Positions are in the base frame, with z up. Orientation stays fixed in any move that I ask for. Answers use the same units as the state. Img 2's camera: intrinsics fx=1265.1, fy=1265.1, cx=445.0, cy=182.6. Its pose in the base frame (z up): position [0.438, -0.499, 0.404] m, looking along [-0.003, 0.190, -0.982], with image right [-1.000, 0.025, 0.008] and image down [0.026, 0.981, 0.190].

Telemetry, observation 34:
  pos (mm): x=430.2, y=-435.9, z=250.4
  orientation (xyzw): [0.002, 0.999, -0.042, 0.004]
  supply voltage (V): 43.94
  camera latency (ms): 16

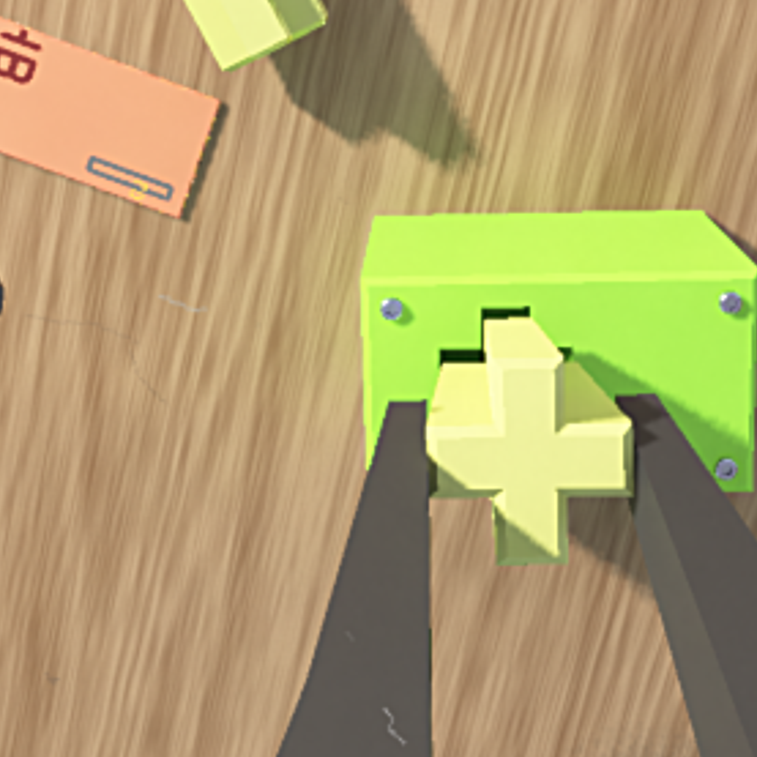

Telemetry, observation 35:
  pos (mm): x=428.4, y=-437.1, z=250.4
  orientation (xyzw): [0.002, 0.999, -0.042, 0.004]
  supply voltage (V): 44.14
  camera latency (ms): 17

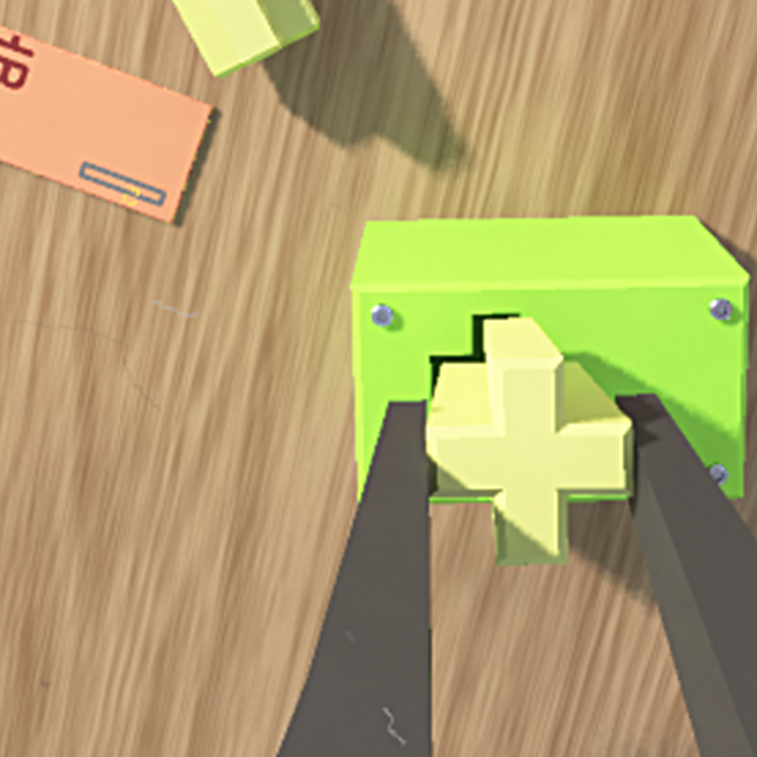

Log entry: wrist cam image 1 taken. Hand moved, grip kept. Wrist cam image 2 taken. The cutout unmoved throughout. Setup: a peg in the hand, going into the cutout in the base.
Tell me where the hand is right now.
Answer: x=428.4, y=-437.1, z=250.4
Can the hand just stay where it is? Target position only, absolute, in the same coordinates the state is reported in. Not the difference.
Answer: x=428.4, y=-437.1, z=250.4
